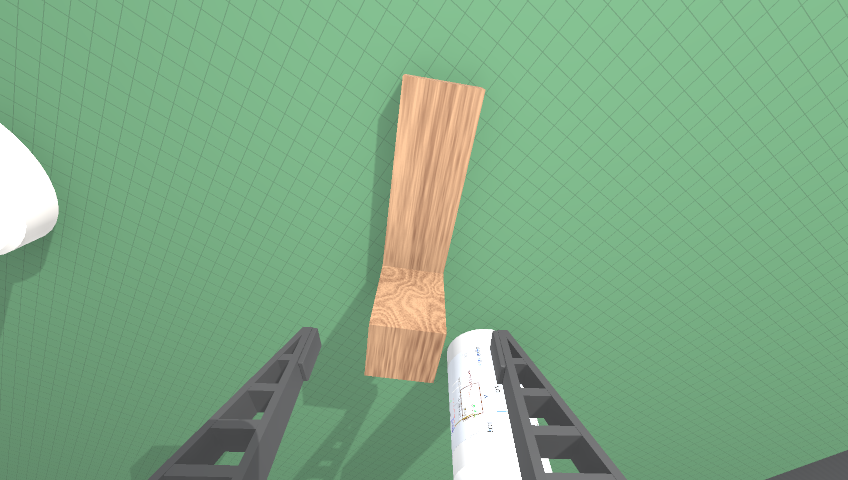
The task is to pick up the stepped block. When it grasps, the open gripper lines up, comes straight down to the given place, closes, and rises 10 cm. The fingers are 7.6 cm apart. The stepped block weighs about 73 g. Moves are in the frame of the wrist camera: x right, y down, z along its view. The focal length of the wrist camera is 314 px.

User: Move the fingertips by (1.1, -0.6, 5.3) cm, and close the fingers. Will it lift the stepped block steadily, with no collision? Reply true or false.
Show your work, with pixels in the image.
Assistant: Open fingertips: (365, 299) and (489, 301)
Their height above the table: 1.6 cm
Way in: clear.
The fingers overlap it by 4.3 cm from their tips.
Width at the pads: 3.6 cm
Once gripped, the pads press on it head-on.
Weight: about 73 g
Center of mass: (413, 270), 2.7 cm horizontally from the middle of where it's gripped
The pads can hold that.
Answer: true

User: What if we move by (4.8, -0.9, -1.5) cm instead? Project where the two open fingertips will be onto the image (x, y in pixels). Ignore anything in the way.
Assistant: (427, 325) and (621, 328)
